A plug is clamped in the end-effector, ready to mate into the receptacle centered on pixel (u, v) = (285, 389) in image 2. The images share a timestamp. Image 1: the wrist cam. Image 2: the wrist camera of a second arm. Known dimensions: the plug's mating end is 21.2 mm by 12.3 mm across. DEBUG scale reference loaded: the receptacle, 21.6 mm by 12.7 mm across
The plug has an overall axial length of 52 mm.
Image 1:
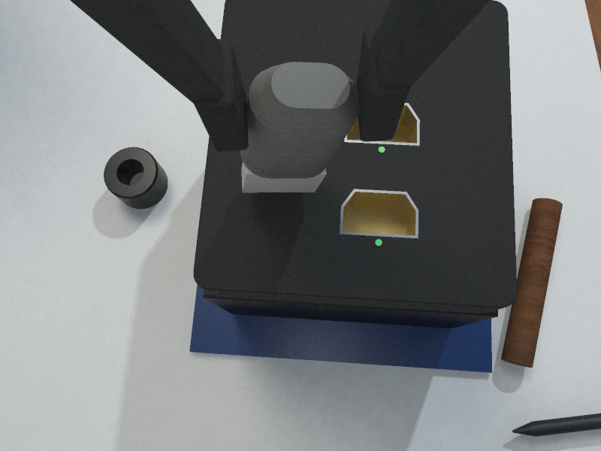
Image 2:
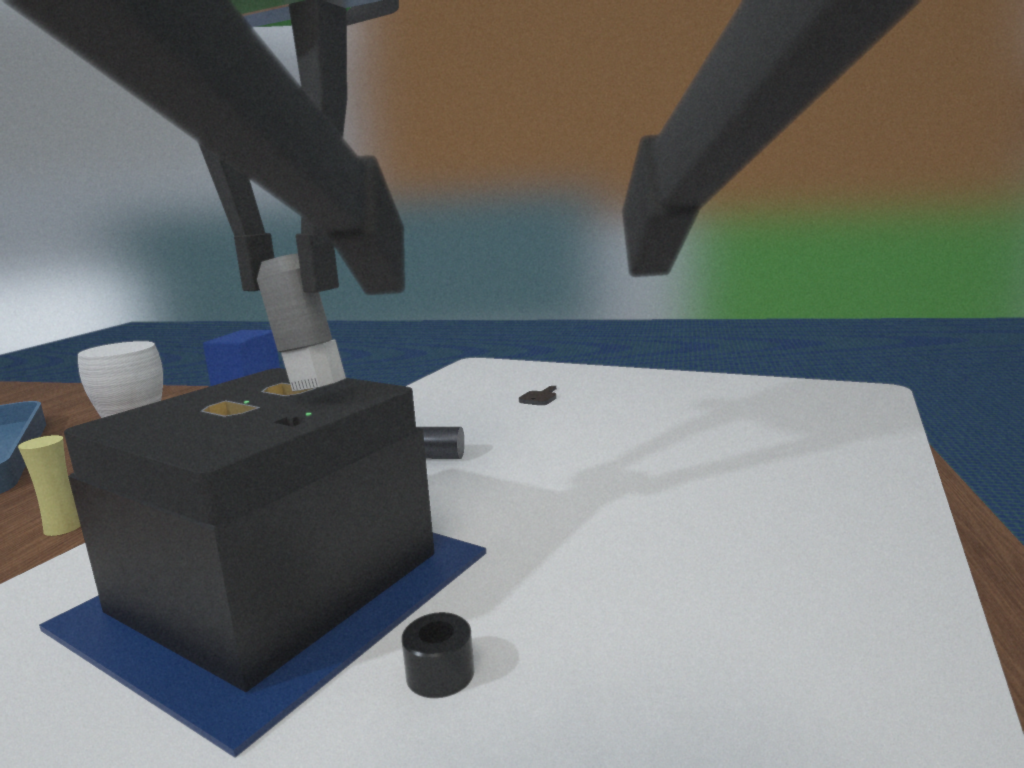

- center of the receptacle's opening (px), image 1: (379, 213)
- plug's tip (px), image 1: (277, 172)
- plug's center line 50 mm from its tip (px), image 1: (308, 90)
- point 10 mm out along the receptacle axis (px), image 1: (383, 203)
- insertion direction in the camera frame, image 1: [0.03, 0.25, 0.97]
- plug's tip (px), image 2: (316, 385)
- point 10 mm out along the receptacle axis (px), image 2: (282, 368)
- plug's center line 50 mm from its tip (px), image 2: (281, 264)
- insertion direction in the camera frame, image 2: [0.05, 0.96, 0.28]
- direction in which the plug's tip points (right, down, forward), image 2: [0.22, 0.96, 0.17]
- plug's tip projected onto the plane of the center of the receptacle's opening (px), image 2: (318, 403)
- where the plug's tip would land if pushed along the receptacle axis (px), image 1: (279, 181)

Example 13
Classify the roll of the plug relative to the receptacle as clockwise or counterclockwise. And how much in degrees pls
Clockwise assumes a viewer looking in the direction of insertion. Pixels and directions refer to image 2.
counterclockwise, 7 degrees

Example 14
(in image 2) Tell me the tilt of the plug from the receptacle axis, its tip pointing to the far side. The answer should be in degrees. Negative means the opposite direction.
-9

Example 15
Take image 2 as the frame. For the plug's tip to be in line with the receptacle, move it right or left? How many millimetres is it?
left, 13 mm

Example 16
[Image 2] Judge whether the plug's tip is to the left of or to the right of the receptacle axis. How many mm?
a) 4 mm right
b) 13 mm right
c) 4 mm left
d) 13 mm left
b

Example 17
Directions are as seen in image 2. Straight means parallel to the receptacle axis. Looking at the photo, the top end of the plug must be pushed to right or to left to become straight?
right

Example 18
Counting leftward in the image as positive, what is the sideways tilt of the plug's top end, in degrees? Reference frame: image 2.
7°

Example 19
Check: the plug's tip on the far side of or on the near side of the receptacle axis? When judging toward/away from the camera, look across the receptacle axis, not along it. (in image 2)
near side

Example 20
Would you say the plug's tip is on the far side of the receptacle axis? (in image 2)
no

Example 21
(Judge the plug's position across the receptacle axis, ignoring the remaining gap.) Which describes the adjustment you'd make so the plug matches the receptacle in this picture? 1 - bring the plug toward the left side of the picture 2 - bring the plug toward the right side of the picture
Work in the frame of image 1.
2

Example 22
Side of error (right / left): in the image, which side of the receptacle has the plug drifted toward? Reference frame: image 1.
Left
